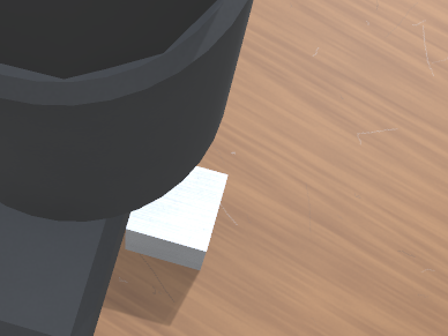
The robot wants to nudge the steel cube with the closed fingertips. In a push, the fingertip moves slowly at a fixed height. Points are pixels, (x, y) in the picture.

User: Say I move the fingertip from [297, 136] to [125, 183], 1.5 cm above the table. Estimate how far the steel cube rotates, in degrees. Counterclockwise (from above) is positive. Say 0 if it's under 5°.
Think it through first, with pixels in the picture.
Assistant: In the picture, it goes mostly left.
The center of mass is at [175, 213].
The push's line passes above the center of mass.
Pushing left, above the center of mass, turns it counterclockwise.
Answer: 19
